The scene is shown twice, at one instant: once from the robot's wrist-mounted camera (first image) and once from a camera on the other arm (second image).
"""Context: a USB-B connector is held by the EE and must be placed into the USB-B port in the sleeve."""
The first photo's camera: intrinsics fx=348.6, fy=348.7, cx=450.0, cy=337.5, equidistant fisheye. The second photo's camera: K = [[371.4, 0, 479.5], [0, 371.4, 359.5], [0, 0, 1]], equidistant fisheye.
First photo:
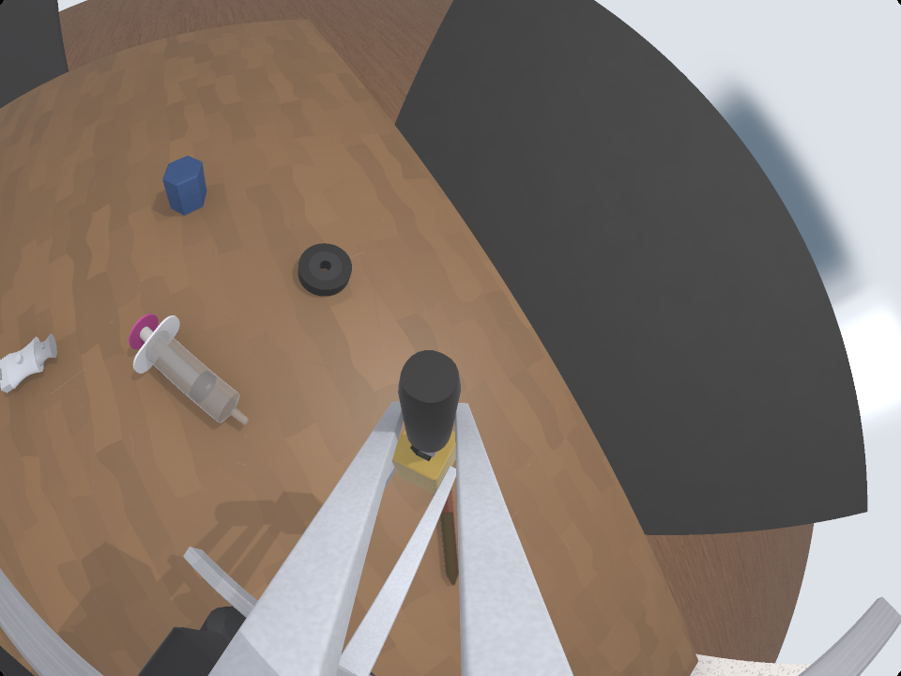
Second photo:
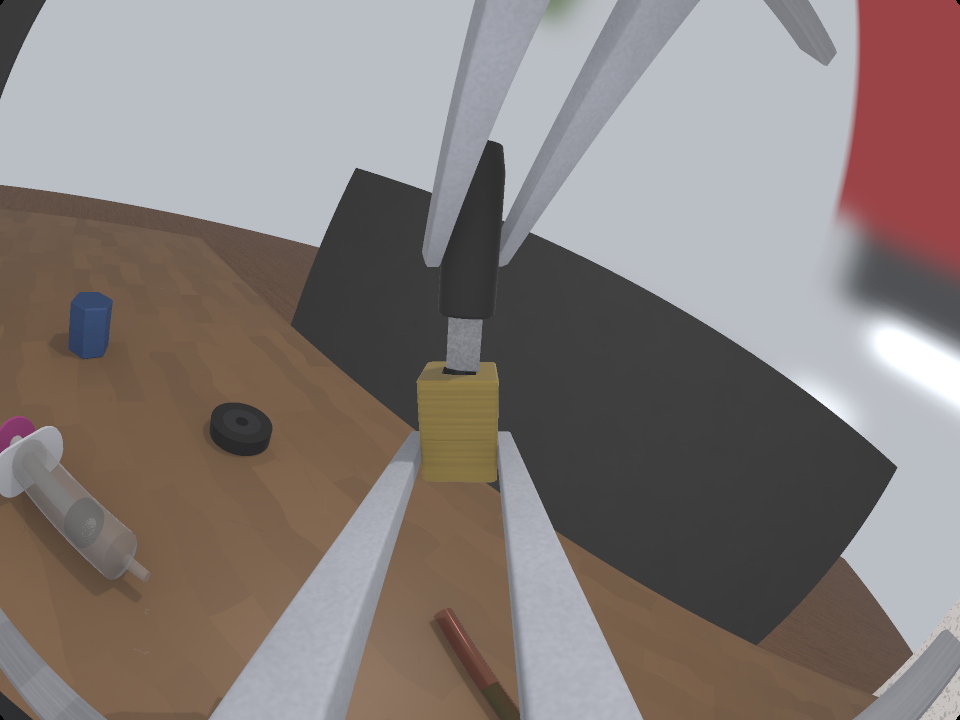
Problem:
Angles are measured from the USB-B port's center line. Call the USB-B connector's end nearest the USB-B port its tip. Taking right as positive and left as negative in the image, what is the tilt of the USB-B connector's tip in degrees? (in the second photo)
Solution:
-3.8°
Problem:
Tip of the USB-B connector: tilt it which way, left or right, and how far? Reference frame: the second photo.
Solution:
3.8° to the right
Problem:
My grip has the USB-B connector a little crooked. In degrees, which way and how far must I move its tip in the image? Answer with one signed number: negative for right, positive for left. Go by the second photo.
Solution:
-3.8°
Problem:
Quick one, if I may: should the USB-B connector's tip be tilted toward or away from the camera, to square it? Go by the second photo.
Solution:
Toward
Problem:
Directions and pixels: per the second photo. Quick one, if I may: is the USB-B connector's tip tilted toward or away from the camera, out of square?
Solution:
Away
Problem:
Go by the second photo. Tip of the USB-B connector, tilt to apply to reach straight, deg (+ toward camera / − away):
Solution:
4.0°
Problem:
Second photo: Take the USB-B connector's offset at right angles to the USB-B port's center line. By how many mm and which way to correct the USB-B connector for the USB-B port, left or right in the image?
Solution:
0.9 mm left
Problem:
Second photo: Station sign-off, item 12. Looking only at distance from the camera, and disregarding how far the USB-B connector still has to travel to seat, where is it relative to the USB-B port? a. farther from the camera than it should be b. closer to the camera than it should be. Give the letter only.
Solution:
a
